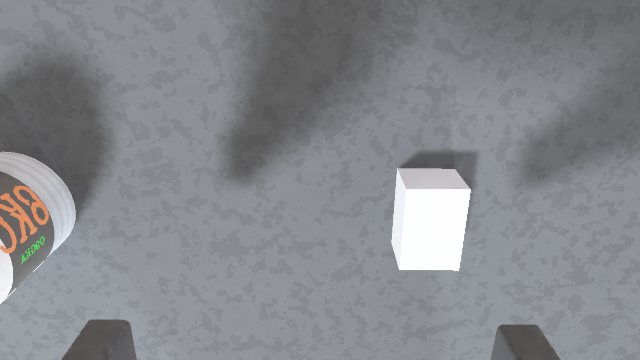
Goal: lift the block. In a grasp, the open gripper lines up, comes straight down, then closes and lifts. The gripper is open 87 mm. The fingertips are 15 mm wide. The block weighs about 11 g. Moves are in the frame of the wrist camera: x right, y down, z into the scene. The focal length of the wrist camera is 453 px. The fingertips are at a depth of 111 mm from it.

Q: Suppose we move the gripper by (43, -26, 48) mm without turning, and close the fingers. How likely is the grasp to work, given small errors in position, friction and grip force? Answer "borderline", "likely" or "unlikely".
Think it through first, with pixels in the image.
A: Open fingertips: (314, 223) and (562, 227)
Their height above the table: 14 mm
Way in: clear.
The fingers overlap it by 5 mm from their tips.
Width at the pads: 20 mm
Once gripped, the pads press on it head-on.
Weight: about 11 g
Center of mass: (427, 218), 0 mm horizontally from the middle of where it's gripped
The pads can hold that.
Answer: likely

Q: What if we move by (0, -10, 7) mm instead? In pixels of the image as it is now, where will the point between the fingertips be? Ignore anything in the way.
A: (314, 301)

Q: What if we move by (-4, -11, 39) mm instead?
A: (302, 273)
